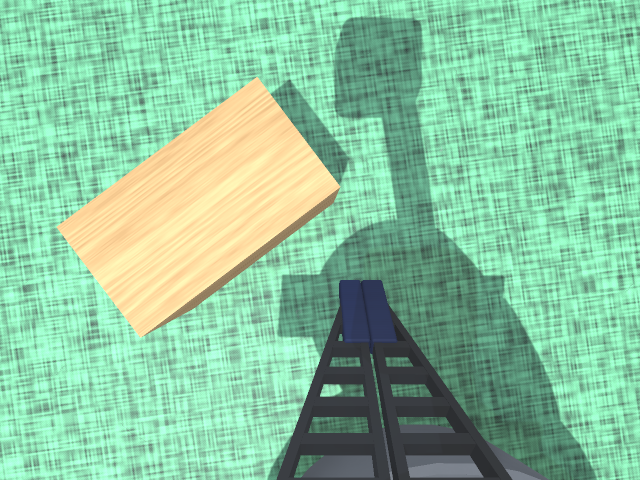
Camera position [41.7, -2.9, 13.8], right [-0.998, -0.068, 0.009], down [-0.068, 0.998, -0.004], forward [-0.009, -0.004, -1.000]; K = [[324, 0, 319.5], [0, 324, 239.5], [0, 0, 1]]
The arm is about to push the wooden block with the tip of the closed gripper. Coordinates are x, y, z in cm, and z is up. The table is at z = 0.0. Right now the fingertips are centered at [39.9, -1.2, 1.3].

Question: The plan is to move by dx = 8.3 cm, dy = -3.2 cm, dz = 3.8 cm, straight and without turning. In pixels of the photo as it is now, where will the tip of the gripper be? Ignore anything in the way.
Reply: [77, 168]

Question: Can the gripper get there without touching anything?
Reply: No.

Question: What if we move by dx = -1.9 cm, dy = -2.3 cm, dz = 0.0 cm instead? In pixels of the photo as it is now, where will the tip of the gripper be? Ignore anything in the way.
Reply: [413, 229]

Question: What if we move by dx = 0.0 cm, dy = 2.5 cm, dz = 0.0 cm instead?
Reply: [355, 351]

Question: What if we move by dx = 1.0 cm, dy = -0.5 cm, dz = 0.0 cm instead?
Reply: [336, 272]

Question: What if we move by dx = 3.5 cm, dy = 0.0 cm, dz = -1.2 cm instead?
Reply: [272, 276]

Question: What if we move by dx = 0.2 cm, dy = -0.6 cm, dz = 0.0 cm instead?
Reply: [355, 270]
